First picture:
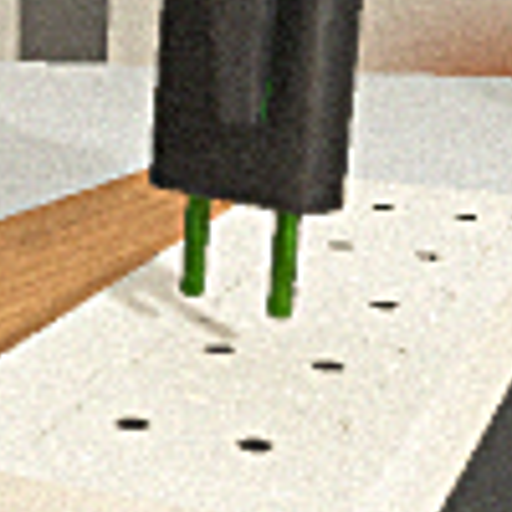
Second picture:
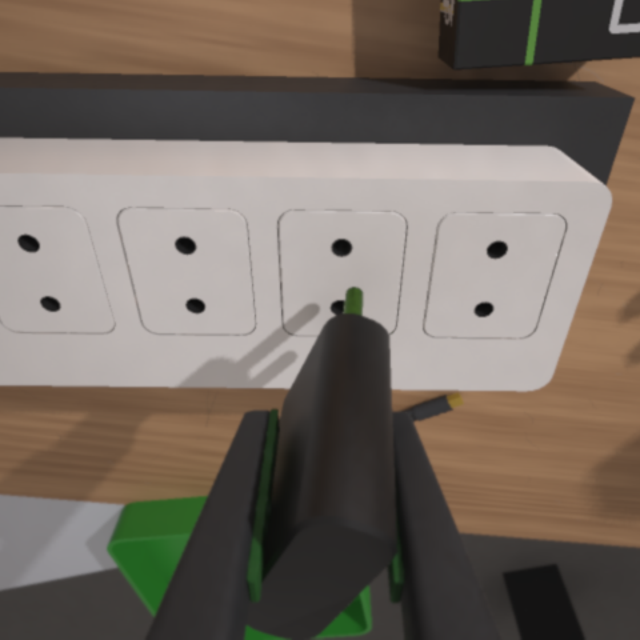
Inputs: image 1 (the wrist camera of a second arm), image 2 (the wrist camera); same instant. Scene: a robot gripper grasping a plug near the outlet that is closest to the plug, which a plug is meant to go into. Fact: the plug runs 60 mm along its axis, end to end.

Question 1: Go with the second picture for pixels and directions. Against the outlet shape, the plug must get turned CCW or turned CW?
CCW

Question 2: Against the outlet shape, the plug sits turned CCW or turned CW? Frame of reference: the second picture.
CW

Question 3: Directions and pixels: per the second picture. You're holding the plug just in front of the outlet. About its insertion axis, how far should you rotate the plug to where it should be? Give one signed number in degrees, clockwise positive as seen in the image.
-21.7°

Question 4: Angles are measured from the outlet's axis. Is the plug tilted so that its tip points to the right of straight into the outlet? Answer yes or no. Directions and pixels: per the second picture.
yes

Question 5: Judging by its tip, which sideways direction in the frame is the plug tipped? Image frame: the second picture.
Right

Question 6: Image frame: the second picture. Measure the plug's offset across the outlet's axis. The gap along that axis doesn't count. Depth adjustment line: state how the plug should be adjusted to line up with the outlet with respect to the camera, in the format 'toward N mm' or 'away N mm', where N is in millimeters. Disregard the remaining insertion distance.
toward 7.2 mm

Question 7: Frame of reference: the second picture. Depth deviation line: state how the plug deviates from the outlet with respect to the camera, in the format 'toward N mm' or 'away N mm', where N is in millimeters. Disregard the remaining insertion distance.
away 7.2 mm

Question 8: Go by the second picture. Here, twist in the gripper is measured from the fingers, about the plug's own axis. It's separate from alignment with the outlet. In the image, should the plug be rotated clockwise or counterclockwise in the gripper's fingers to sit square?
counterclockwise

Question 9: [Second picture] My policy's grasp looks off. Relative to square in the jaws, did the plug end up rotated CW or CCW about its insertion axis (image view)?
CW
